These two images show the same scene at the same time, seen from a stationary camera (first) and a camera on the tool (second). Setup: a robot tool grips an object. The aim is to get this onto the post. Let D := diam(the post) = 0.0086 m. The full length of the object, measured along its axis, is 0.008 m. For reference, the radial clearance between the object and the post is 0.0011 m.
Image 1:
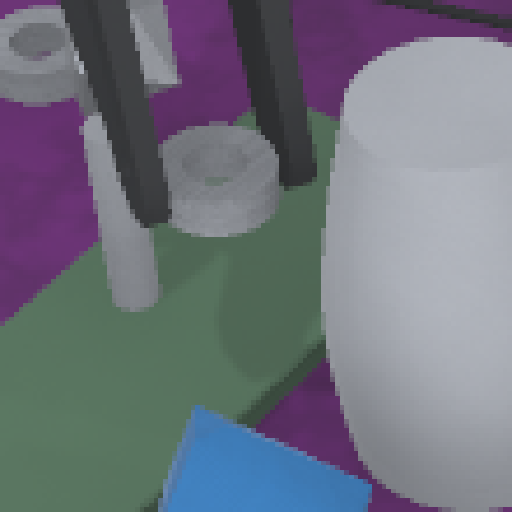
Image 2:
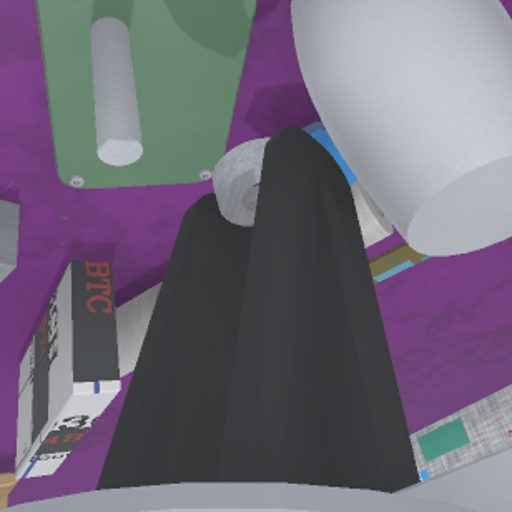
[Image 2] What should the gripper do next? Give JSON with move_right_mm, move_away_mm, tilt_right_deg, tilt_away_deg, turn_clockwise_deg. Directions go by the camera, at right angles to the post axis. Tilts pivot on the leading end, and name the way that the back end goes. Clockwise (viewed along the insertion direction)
{"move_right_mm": -27.2, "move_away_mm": -12.3, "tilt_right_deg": -2, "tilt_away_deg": 2, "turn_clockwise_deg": 0}
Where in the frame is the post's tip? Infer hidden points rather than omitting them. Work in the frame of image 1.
(107, 127)
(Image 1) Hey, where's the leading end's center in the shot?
(218, 198)
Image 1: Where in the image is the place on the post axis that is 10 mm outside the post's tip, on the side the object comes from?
(98, 80)
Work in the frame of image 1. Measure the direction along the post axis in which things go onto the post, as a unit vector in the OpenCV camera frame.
[0.01, 0.66, 0.75]
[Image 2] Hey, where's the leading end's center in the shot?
(258, 170)
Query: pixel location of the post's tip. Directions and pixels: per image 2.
(120, 151)
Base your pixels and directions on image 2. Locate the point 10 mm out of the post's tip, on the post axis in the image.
(124, 191)
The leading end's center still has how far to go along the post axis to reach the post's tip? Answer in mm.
2 mm
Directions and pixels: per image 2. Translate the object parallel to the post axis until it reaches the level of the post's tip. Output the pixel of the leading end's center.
(256, 164)
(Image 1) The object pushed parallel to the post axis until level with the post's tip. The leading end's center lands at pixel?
(219, 206)
